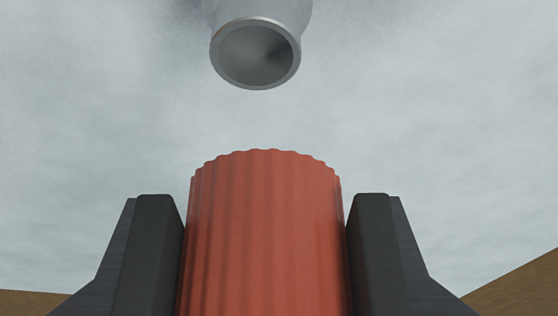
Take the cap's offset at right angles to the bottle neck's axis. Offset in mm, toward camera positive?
2.1 mm

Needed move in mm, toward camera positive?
-2.1 mm

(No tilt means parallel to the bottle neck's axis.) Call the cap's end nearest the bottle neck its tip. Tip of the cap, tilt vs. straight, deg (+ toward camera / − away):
4°

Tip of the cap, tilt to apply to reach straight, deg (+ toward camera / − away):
-4°

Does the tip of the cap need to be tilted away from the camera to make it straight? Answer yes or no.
yes

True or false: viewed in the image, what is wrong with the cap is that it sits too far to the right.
True

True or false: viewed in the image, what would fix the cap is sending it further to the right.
False
